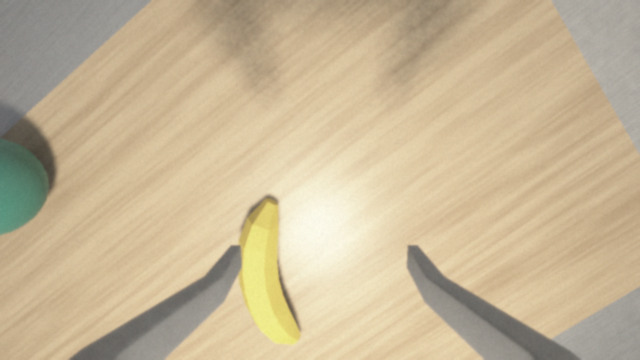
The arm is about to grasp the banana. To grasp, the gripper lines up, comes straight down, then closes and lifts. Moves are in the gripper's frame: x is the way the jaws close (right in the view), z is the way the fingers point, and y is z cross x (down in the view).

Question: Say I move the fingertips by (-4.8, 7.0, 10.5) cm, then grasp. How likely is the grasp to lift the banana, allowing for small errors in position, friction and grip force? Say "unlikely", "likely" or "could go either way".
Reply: could go either way

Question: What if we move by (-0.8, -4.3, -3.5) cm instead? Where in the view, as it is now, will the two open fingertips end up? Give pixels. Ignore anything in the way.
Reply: (174, 163) and (416, 163)
